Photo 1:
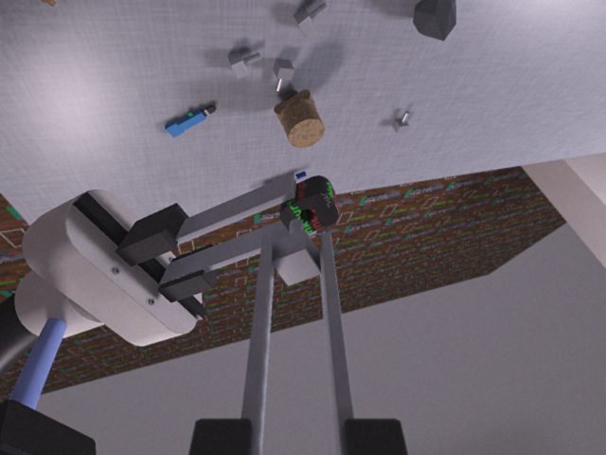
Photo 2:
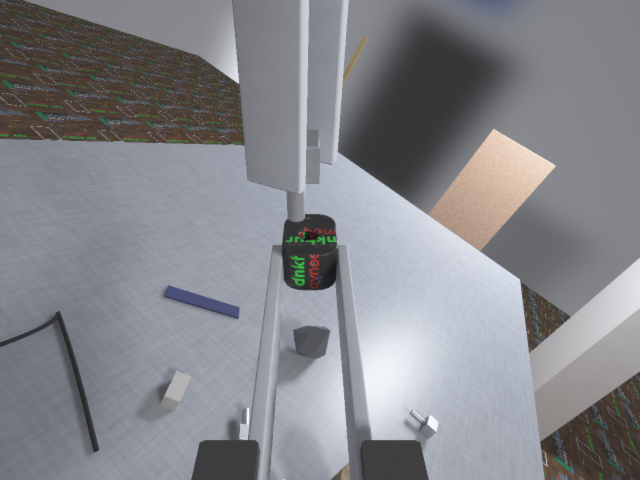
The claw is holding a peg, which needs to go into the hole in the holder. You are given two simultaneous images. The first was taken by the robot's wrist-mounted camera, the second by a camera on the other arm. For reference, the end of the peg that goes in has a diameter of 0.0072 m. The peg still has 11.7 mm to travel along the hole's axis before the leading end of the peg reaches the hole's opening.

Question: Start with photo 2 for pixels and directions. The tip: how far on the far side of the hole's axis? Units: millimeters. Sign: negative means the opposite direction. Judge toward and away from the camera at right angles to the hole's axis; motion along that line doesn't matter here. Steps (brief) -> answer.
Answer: Photo 2: tip at [296, 217], hole at [308, 234]
Photo 1: tip at [296, 224], hole at [306, 215]
Let g be the gap along the axis, d the offset away from photo 2's camera, and s the offset to the right in photo 2
s ≈ -5.2 mm
In photo 2 it looks 7.1 mm out along the axis: 0.82 g + 0.57 d + 0.01 s = 7.1
In photo 1 it looks -6.0 mm across the axis (right is positive): 0.91 d + 0.42 s = -6.0
Solving: g = 11.6 mm, d = -4.2 mm
Answer: -4.2

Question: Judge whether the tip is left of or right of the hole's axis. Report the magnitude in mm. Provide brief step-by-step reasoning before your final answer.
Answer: Tip at [296, 217], hole at [308, 234]
Gap along the axis ≈ 11.7 mm
Pushed straight in, it lands at [296, 240]
Its miss has a component of 11.9 px left
Scale that way ≈ 2.29 px/mm
Offset = 11.9 / 2.29 = 5.2 mm
Answer: left, 5.2 mm
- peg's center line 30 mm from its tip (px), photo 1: [296, 262]
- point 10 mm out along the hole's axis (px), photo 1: [307, 226]
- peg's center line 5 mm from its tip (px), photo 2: [295, 206]
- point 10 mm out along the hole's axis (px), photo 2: [308, 215]
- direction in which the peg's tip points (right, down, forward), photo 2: [0.00, 0.82, 0.57]
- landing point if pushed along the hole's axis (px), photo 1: [296, 212]

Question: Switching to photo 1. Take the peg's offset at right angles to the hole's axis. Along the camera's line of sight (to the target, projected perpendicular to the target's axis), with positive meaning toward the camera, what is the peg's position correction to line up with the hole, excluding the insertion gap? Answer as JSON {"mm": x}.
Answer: {"mm": -2.8}

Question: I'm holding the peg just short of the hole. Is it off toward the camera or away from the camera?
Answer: It's off toward the camera.
